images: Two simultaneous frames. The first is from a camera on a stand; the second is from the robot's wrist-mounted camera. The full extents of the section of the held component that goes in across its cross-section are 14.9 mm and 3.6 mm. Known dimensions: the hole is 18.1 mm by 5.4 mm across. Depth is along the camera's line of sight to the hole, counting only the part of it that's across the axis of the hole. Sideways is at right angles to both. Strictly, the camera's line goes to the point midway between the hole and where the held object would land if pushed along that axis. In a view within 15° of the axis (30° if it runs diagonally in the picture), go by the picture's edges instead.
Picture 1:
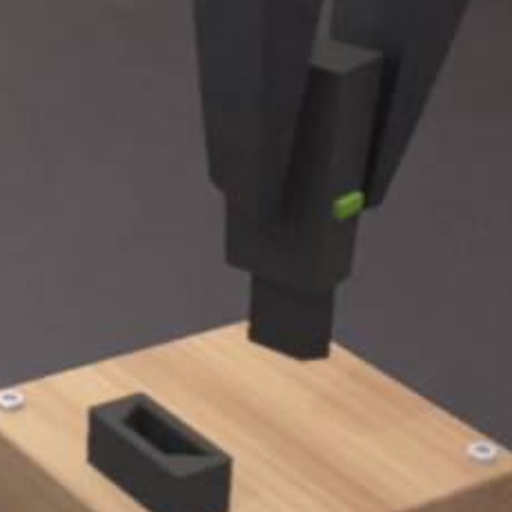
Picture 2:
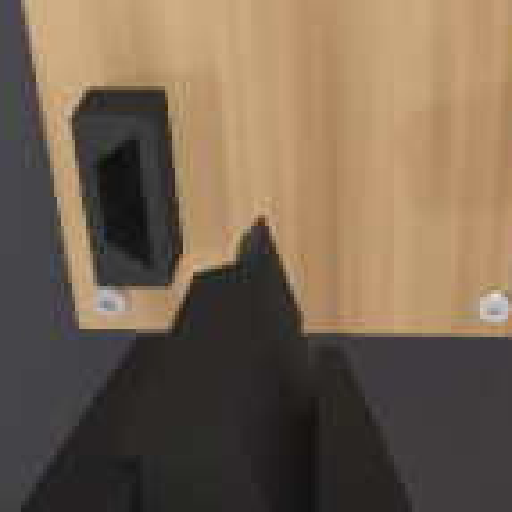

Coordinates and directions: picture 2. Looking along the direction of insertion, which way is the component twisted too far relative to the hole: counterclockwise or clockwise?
counterclockwise
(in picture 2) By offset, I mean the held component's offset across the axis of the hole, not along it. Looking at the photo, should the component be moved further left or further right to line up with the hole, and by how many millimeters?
Further left, 19 mm
